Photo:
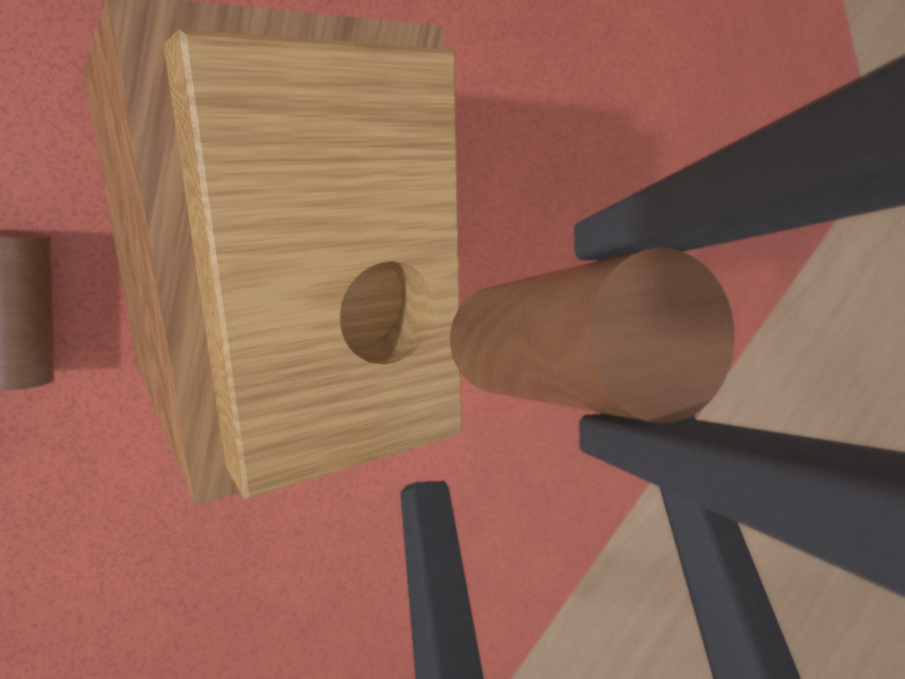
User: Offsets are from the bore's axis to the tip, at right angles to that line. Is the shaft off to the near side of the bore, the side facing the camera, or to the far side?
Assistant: far

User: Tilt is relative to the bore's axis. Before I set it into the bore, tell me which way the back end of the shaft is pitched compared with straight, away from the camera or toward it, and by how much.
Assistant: Toward the camera by 18.0°

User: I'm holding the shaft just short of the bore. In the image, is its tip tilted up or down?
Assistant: Down

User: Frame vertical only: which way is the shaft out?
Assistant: Toward the top

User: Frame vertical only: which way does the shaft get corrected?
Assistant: Toward the bottom

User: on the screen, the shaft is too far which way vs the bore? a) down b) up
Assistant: b
